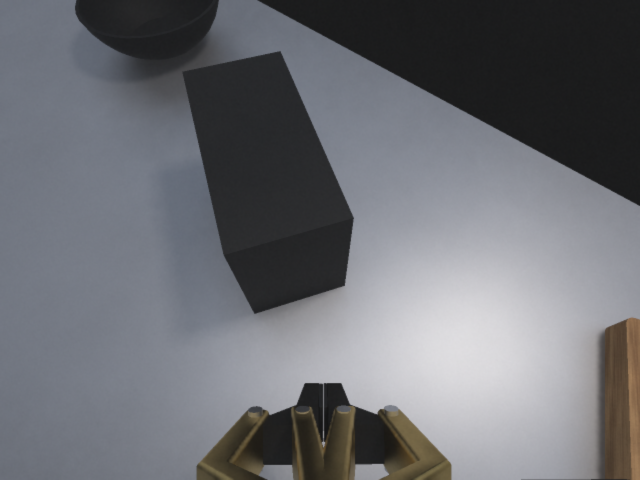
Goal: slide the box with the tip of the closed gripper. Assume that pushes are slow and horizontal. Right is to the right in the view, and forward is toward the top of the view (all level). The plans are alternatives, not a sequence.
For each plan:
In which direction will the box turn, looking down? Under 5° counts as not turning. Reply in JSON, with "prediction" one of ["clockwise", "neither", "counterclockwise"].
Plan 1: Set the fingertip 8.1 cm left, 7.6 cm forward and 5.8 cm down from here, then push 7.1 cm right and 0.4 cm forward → {"prediction": "counterclockwise"}
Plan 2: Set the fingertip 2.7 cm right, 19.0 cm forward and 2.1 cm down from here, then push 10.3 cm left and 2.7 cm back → {"prediction": "counterclockwise"}
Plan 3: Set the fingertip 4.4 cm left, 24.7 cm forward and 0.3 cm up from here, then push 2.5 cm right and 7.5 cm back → {"prediction": "clockwise"}
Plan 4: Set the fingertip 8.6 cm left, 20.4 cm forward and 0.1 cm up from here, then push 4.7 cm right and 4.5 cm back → {"prediction": "clockwise"}
